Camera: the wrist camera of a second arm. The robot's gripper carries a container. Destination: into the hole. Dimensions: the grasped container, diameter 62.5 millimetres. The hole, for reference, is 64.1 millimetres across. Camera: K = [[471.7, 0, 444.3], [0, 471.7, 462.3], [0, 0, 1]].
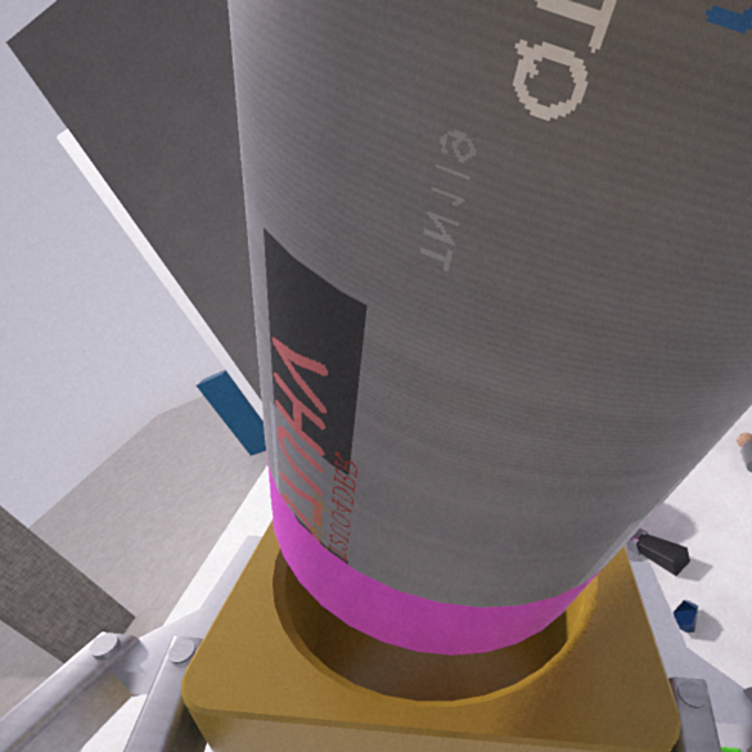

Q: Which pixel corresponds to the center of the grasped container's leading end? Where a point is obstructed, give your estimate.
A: (437, 500)

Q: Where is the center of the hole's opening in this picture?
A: (436, 551)

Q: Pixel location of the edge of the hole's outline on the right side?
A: (582, 551)

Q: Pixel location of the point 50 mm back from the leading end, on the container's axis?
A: (519, 255)

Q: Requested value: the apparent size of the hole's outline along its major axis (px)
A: 304 px

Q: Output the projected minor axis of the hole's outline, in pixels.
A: 227 px

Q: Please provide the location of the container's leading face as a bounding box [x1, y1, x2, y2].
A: [284, 402, 576, 646]

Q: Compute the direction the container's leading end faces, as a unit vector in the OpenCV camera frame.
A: [-0.21, 0.66, 0.72]

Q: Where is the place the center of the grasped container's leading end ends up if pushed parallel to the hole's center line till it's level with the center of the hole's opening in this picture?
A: (437, 551)

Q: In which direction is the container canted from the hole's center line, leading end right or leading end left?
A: left

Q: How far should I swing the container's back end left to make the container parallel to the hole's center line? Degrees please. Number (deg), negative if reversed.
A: +11

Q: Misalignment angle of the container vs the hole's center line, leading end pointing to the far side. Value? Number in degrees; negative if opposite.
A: +12

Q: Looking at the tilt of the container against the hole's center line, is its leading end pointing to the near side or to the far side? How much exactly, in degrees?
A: far side, 12 degrees

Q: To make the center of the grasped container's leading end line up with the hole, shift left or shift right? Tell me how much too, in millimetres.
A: left, 0.2 mm

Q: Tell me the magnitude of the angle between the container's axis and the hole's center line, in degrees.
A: 17 degrees
